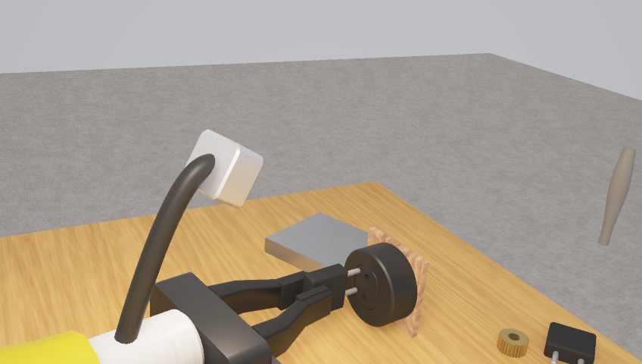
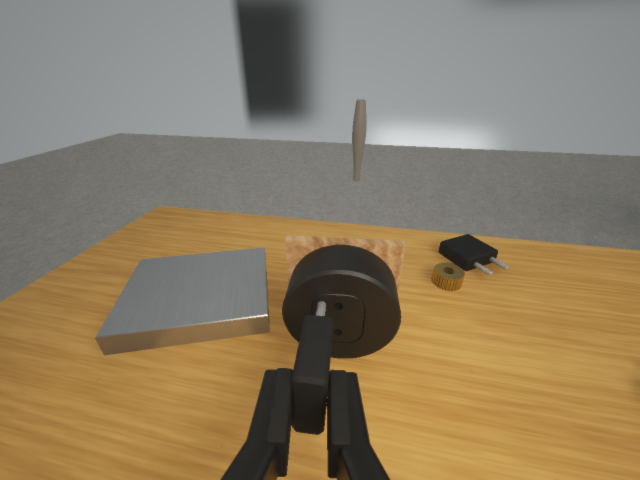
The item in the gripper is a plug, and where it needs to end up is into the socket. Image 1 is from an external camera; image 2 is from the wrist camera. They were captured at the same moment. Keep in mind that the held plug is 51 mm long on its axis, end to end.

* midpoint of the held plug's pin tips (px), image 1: [357, 280]
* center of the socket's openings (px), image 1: [365, 287]
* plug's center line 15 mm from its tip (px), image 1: [343, 284]
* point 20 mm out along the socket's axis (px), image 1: [345, 293]
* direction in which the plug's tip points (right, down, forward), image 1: [0.82, -0.17, 0.56]
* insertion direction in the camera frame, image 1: [0.82, -0.17, 0.56]
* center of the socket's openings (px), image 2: [337, 319]
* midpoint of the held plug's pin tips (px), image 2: [321, 317]
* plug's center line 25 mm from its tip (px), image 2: [315, 355]
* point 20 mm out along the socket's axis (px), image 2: [335, 349]
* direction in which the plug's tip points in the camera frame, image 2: [0.10, -0.50, 0.86]
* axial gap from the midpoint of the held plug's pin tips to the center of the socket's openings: 0.0013 m
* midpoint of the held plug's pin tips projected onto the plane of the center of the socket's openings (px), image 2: [321, 315]
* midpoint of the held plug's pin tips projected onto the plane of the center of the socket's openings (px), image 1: [358, 279]
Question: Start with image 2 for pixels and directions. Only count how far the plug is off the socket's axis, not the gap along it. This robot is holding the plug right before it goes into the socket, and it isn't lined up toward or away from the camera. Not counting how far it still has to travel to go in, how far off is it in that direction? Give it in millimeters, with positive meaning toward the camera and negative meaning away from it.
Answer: +1.7 mm
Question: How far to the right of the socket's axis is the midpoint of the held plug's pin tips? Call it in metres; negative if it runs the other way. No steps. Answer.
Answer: -0.0091
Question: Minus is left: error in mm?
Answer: -9.1 mm
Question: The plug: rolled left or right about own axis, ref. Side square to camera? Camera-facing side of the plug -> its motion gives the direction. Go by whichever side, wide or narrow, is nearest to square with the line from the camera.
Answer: left
